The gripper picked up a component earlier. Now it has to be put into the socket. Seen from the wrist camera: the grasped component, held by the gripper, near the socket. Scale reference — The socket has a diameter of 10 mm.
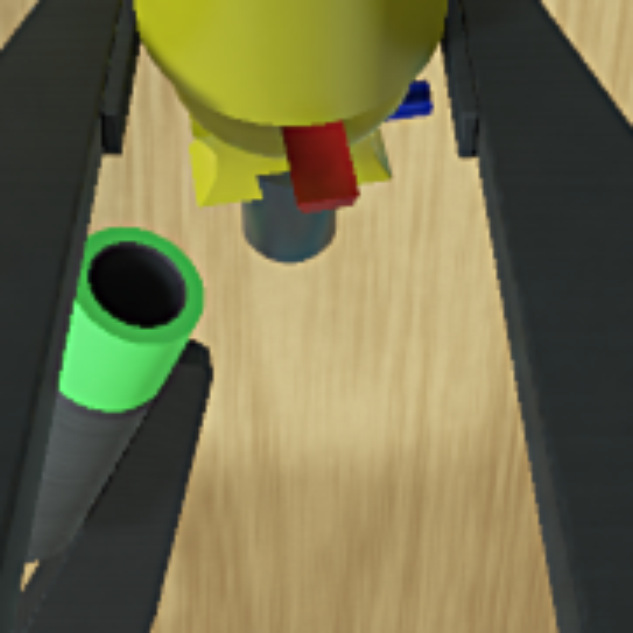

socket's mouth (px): (137, 283)
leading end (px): (289, 223)
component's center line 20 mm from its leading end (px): (290, 101)
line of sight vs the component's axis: 32 degrees
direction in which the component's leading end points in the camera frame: [-0.01, 0.69, 0.73]
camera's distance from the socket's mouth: 15.8 cm
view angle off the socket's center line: 41 degrees
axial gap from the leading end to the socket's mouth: 13 mm
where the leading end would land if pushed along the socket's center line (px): (241, 303)

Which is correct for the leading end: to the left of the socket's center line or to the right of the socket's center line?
right

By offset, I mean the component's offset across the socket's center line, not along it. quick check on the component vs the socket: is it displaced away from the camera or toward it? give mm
away from the camera, 5 mm

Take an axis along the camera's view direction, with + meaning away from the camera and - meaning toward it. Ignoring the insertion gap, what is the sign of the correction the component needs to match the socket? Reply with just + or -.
-

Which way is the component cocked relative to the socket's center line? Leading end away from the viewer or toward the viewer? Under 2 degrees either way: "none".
away

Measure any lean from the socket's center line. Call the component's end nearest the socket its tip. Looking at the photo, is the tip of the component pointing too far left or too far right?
It's pointing too far right.
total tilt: 23 degrees
